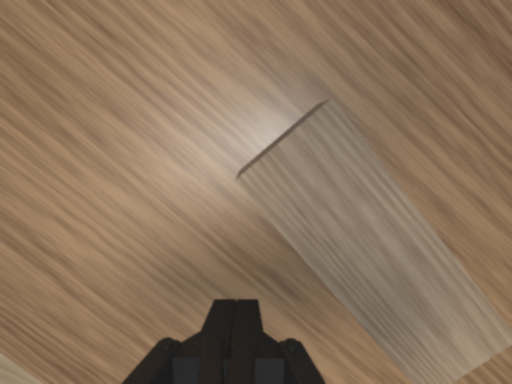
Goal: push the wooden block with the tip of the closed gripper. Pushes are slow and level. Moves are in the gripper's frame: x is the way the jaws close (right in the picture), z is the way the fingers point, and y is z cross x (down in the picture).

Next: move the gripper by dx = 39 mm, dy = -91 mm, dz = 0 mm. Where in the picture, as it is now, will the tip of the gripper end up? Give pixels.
[339, 97]

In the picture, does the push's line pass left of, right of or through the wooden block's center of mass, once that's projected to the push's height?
Left of it

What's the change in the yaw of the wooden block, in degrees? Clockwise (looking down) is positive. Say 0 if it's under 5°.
38
